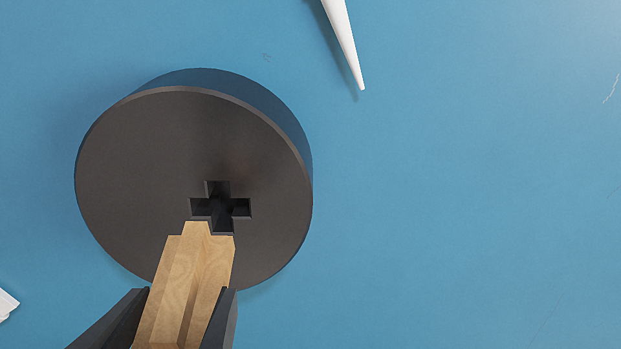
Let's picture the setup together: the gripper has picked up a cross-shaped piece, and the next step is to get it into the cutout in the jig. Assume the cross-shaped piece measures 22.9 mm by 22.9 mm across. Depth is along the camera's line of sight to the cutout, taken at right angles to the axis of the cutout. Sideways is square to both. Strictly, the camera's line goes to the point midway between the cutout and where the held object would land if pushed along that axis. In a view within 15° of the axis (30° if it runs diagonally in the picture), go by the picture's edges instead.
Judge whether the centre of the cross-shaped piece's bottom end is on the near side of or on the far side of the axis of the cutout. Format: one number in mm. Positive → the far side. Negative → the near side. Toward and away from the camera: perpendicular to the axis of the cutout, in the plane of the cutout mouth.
2.0

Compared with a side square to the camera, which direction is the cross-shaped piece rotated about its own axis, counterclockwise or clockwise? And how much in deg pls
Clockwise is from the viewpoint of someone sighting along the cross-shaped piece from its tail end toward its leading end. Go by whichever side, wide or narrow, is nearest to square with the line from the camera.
19° counterclockwise

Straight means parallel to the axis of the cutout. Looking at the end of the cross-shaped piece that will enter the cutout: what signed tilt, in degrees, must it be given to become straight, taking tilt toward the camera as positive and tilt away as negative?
-16°

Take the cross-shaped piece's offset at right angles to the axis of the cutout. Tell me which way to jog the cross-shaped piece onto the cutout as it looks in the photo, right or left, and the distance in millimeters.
Right, 1.3 millimeters

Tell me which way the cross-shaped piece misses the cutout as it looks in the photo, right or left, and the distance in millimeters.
Left, 1.3 millimeters

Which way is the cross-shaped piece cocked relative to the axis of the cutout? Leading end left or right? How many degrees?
6° left

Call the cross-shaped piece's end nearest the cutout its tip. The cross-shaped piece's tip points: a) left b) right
a
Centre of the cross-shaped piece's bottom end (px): (202, 242)
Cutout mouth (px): (219, 208)
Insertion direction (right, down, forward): [0.01, -0.43, 0.90]
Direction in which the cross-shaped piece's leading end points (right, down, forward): [0.02, -0.68, 0.73]
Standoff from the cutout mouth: 21.9 mm
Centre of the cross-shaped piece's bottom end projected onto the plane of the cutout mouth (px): (215, 211)
